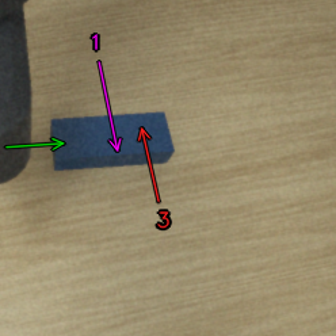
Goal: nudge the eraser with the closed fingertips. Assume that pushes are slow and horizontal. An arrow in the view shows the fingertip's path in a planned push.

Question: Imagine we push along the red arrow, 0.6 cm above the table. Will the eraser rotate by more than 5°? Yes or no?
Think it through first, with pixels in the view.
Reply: The push goes from (158, 201) to (141, 128).
In the view, it goes mostly up.
The center of mass is at (109, 141).
The push's line passes right of the center of mass.
Pushing up, right of the center of mass, turns it counterclockwise.
Answer: Yes
